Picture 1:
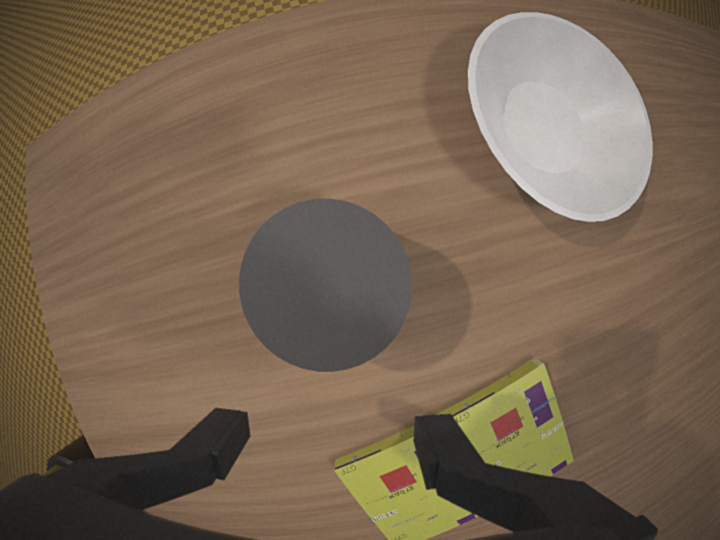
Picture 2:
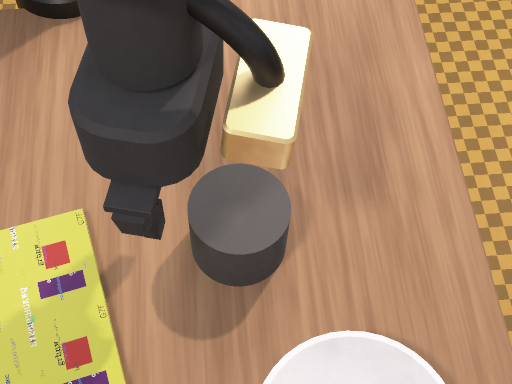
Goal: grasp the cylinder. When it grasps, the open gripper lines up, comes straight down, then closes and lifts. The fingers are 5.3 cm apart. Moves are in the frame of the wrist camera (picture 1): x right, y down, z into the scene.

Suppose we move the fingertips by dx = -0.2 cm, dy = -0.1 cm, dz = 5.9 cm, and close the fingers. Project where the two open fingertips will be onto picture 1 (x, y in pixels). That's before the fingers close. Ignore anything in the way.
(281, 369) and (390, 371)

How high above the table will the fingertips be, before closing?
1.6 cm

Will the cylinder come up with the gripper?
No
